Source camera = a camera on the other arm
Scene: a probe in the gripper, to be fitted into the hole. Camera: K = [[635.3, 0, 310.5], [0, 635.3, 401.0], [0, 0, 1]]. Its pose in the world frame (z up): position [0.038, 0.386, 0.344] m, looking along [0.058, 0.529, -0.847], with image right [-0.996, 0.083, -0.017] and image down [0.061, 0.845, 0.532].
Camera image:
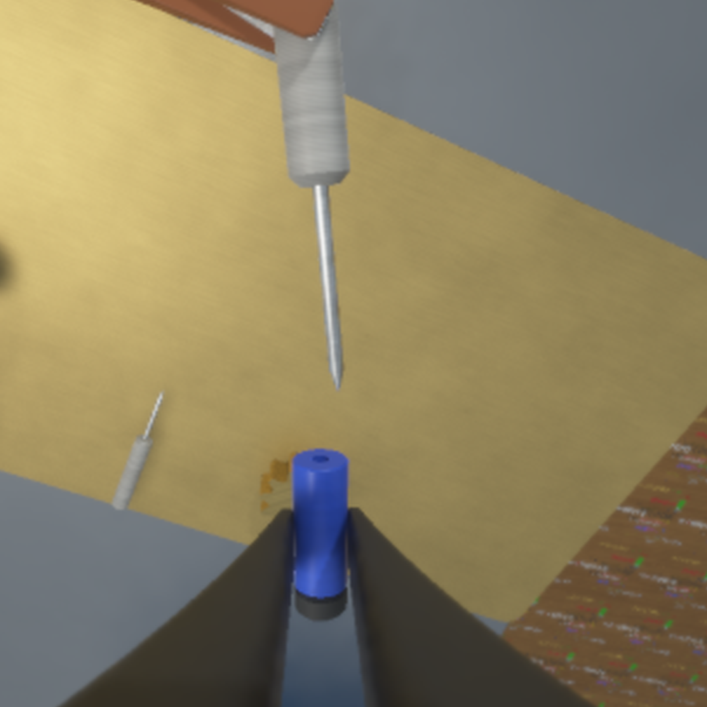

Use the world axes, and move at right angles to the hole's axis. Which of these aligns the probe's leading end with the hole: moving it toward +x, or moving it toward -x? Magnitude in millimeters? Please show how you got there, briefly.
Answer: Move to the right ≈ -3.7 mm, along [-1.00, 0.07, 0.01]
Move away from the viewer ≈ -4.4 mm, along [0.01, 0.25, -0.97]
x: -3.7 × -1.0 + -4.4 × 0.01 = 3.7 mm
=> 3.7 mm +x
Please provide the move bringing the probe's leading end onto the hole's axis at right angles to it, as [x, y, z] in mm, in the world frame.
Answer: [3.7, -1.3, 4.2]
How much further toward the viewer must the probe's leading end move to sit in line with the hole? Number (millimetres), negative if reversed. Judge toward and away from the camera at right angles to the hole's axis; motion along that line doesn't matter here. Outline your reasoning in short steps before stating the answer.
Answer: Tip at (338, 390), hole at (320, 458)
Gap along the axis ≈ 13.1 mm
Pushed straight in, it lands at (338, 450)
Its miss has a component of 8.2 px away from the viewer
Scale that way ≈ 1.87 px/mm
Offset = 8.2 / 1.87 = 4.4 mm
=> 4.4
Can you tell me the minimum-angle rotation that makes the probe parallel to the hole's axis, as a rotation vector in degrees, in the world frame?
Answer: [-1, 1, -5]
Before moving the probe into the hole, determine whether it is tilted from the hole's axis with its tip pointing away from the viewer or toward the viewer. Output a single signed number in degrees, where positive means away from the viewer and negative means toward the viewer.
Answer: -1
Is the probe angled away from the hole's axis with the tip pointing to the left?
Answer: no
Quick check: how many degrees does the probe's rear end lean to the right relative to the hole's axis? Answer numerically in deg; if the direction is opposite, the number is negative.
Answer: -5
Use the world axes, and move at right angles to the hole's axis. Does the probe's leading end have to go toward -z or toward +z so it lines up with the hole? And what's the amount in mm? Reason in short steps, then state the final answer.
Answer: Move to the right ≈ -3.7 mm, along [-1.00, 0.07, 0.01]
Move away from the viewer ≈ -4.4 mm, along [0.01, 0.25, -0.97]
z: -3.7 × 0.01 + -4.4 × -0.97 = 4.2 mm
=> 4.2 mm +z
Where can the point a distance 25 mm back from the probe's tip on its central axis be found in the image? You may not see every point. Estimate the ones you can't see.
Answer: (327, 266)
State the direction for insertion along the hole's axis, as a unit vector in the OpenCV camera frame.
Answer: [0.01, 0.95, 0.31]
